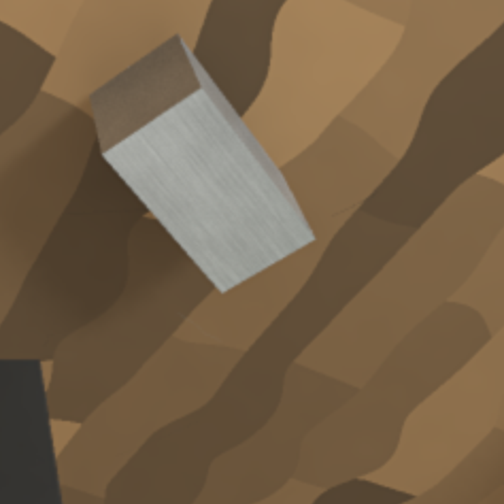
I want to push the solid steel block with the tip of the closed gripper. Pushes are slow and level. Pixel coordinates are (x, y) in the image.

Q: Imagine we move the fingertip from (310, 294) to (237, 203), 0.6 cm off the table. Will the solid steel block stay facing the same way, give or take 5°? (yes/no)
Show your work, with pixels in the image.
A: In the image, it goes mostly up.
The center of mass is at (200, 165). Projected to the push's height, it's at (192, 145).
The push's line passes through the center of mass.
Pushing up, through the center of mass, slides it with almost no turn.
Answer: yes
